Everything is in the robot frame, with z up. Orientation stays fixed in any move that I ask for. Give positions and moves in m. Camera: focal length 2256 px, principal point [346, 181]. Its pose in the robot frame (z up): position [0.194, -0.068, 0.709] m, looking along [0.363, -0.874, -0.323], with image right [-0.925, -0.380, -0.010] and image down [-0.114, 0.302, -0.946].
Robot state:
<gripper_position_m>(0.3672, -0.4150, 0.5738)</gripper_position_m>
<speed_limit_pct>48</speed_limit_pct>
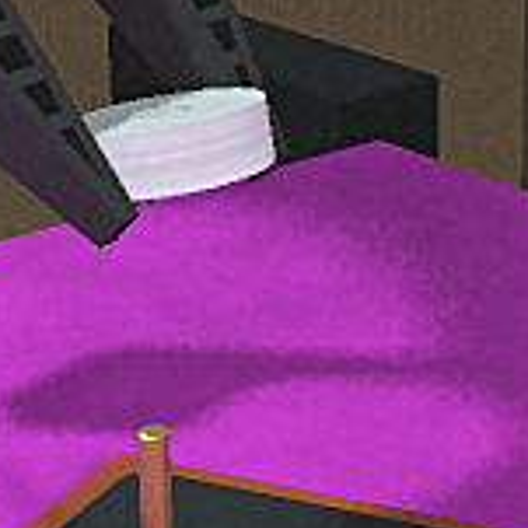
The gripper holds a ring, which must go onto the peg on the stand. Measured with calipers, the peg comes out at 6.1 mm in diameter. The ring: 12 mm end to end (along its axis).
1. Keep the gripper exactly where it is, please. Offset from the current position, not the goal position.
(0.0000, 0.0000, 0.0000)
